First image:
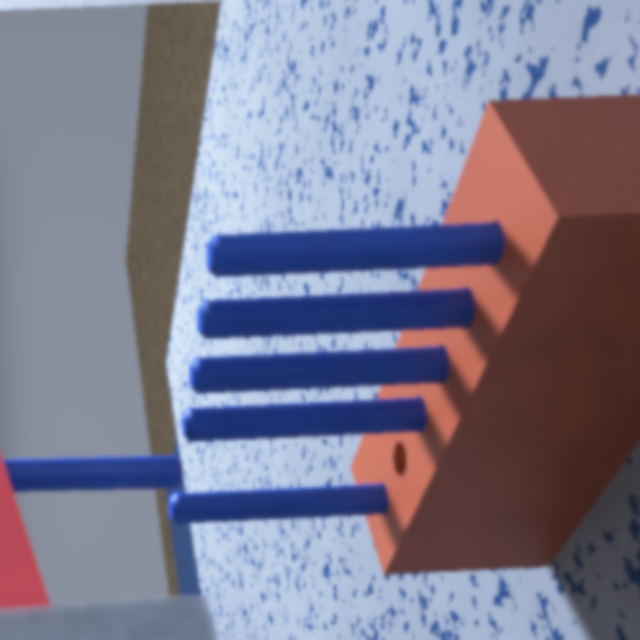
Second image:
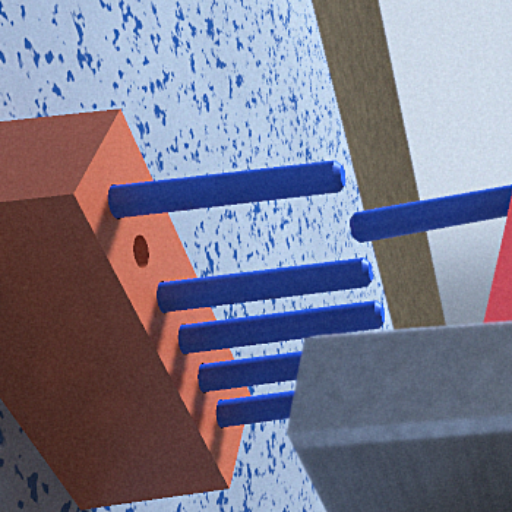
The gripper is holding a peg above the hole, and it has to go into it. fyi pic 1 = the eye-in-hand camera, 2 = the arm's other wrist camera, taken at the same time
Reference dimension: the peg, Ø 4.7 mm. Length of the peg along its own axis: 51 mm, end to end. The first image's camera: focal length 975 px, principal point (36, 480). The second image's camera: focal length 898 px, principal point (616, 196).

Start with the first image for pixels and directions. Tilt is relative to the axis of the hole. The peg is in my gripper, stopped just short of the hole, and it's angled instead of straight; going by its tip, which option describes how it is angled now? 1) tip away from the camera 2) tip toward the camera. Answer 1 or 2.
2
